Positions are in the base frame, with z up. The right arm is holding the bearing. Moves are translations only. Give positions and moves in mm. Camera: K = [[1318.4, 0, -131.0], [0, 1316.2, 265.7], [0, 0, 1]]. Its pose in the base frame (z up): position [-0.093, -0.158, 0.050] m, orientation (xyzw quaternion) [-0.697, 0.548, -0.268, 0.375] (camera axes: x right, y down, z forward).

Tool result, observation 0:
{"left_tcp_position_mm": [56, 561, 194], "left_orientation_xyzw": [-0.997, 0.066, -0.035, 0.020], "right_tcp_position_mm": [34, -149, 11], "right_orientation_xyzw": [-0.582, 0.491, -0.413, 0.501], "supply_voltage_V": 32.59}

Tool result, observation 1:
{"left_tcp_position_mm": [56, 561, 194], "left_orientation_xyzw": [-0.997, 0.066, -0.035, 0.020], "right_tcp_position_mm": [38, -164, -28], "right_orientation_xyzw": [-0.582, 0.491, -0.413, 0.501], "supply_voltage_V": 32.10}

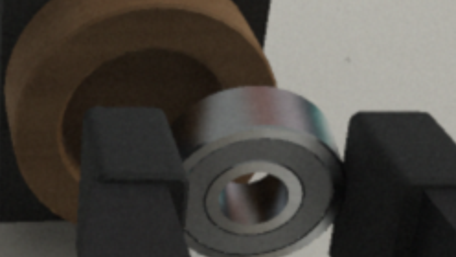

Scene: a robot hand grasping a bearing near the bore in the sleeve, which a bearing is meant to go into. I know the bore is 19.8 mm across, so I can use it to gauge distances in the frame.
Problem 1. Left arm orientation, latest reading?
[-0.997, 0.066, -0.035, 0.020]

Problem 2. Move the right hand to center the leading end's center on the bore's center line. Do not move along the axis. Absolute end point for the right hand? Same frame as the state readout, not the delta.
[36, -155, -28]

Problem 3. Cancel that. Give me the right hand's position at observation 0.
[34, -149, 11]

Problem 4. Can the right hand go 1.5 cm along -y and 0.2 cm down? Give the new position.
[38, -179, -30]
